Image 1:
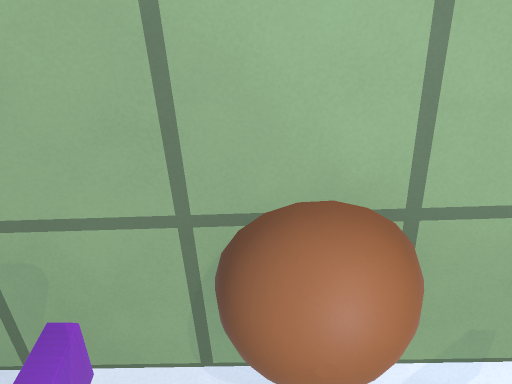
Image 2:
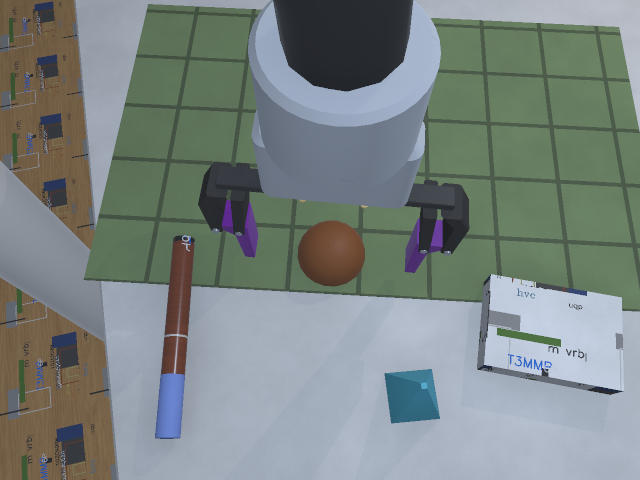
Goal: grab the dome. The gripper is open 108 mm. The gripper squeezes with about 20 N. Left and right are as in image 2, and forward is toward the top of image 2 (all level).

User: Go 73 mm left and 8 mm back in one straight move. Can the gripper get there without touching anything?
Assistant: No
